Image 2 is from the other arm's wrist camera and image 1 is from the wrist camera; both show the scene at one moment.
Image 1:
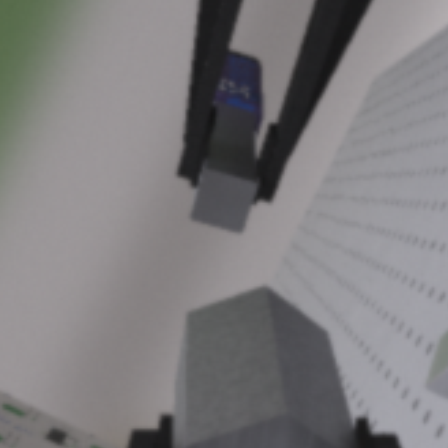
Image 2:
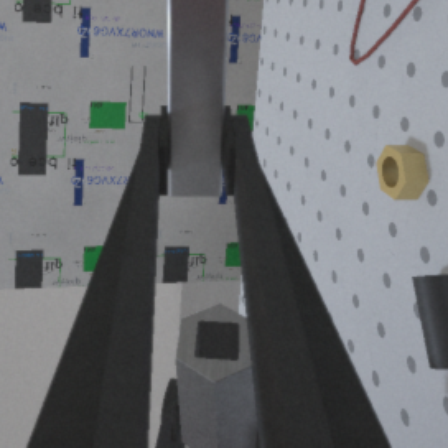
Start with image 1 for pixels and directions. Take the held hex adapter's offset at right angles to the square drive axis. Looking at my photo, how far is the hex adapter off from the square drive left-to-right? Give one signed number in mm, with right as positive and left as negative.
+6.2 mm
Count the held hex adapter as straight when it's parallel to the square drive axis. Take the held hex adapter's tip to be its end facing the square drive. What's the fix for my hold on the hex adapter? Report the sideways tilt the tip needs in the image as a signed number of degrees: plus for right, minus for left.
3°
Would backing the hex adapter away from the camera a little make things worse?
Yes
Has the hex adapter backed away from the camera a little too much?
Yes
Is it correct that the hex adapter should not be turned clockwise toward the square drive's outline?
No
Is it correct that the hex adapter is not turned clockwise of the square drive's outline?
Yes
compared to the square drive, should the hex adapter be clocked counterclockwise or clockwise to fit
clockwise
